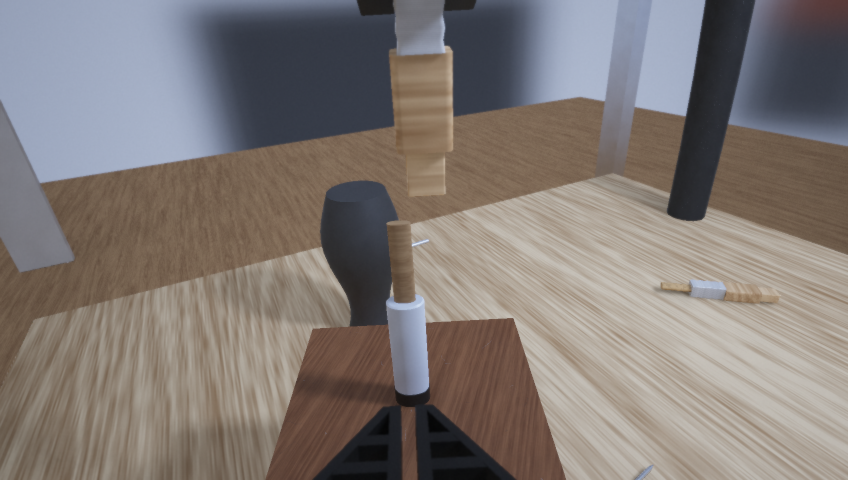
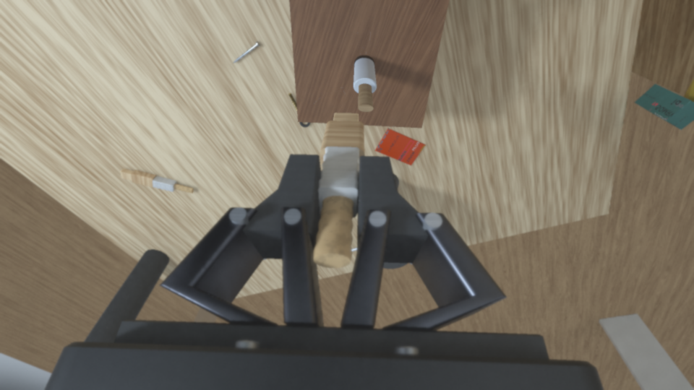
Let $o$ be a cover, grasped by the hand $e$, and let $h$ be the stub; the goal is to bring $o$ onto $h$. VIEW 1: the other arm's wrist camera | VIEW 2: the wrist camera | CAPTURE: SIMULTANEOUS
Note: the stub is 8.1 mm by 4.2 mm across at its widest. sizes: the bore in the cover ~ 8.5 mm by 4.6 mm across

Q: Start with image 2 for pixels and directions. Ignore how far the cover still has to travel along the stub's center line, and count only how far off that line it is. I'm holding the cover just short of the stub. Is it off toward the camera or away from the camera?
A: It's off away from the camera.
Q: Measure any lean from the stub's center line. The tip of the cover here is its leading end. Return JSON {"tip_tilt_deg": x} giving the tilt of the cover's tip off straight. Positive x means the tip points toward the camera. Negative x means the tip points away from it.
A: {"tip_tilt_deg": -4}
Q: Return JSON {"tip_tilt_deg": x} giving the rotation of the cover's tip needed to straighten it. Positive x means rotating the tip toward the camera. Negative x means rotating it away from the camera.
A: {"tip_tilt_deg": 4}
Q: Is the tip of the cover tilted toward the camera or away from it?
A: away
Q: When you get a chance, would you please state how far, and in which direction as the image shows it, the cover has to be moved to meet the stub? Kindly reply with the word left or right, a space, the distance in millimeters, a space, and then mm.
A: right 10.0 mm
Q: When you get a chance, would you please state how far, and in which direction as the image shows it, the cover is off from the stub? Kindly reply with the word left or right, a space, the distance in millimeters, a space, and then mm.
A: left 10.0 mm
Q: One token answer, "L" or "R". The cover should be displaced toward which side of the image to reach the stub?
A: R
